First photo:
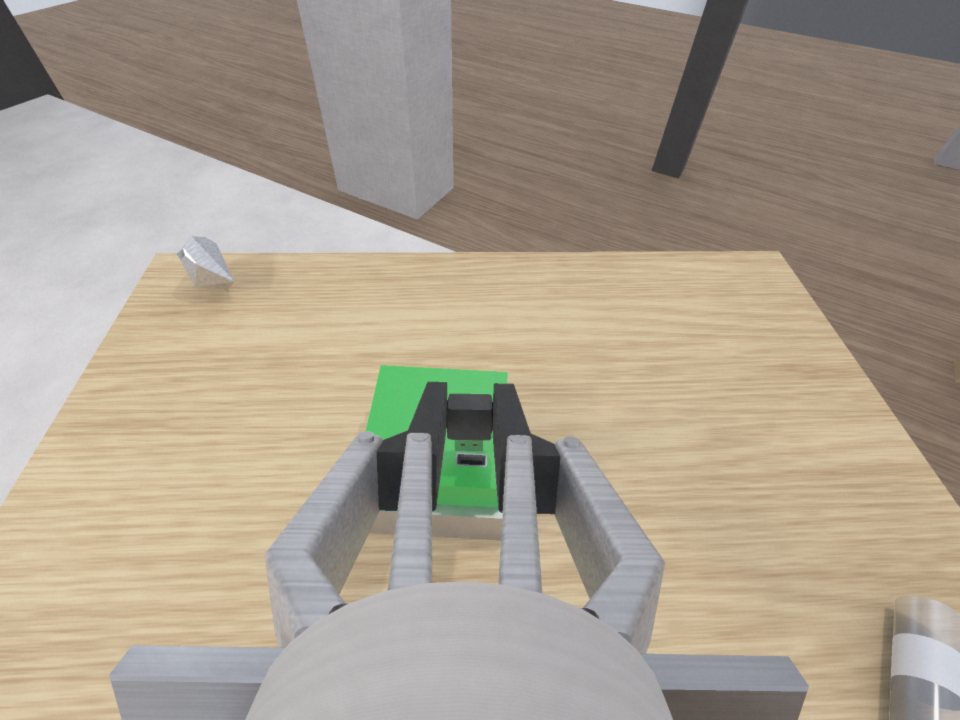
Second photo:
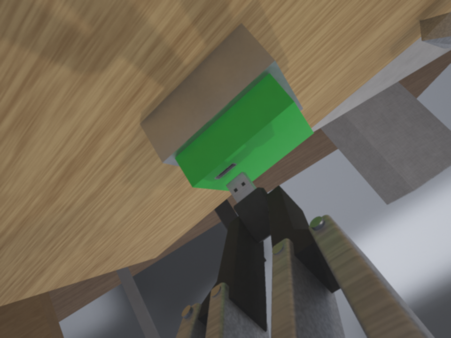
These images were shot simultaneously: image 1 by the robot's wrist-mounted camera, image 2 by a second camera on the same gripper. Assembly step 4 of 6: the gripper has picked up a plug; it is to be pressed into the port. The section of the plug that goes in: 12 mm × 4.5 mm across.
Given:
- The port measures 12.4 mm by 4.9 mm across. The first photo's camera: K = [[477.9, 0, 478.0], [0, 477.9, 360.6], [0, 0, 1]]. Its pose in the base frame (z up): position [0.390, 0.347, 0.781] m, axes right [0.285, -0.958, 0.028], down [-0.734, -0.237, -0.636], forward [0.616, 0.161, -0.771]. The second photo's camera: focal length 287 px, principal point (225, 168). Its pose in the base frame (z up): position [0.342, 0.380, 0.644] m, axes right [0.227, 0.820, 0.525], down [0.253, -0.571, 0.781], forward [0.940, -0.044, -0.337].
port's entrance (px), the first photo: (471, 459)
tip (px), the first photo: (468, 446)
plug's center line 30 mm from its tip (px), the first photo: (470, 407)
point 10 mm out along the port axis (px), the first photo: (471, 448)
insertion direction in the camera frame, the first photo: [-0.03, 0.64, 0.77]
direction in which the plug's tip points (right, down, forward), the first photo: [-0.03, 0.64, 0.77]
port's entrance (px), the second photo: (225, 171)
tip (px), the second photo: (235, 178)
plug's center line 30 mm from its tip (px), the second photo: (267, 226)
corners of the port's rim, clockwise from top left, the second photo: (215, 178), (232, 163), (236, 164), (219, 178)
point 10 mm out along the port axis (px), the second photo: (235, 186)
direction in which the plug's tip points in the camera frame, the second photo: [-0.53, -0.78, 0.34]
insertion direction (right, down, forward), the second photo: [-0.53, -0.78, 0.34]
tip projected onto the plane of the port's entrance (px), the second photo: (229, 170)
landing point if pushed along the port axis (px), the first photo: (468, 453)
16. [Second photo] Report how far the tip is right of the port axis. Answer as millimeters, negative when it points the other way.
2
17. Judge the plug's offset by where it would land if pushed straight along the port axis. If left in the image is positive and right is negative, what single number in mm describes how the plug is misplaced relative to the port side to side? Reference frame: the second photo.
-2 mm
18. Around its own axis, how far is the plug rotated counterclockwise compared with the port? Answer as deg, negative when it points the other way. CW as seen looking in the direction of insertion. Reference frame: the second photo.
2
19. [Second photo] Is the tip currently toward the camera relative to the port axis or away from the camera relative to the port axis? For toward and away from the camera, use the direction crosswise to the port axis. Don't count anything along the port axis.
away
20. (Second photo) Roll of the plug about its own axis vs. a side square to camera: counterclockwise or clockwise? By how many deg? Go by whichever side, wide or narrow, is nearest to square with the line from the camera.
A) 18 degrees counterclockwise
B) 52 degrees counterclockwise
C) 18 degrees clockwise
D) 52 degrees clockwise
A
